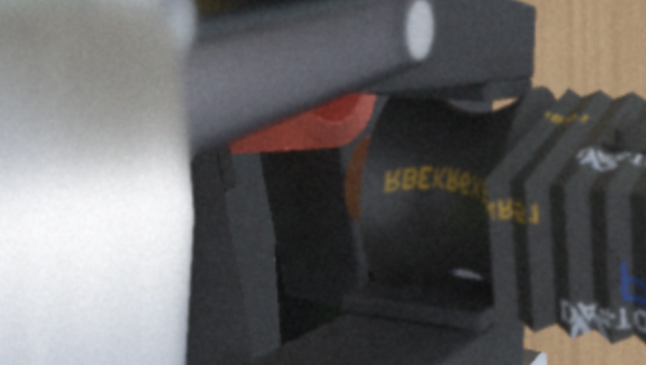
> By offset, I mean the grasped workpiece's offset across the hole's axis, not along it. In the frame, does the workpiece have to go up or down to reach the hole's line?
It has to go up in the frame.

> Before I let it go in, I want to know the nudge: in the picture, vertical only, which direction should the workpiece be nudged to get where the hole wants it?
Up

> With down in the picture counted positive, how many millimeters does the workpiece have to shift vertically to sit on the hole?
-11.8 mm

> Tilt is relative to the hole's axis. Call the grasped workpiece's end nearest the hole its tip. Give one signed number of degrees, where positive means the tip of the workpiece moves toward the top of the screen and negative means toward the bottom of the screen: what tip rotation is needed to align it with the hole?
-8

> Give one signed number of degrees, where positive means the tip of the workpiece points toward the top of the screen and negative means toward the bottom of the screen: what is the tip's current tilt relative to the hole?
8

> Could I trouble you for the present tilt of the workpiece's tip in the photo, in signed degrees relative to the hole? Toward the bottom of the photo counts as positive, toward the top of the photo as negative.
-8°

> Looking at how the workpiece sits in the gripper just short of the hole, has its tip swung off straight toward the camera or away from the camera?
Its tip has swung 13° toward the camera.

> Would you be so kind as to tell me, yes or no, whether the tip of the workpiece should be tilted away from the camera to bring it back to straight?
Yes

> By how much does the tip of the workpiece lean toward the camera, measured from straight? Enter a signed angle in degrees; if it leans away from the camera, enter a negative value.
13°
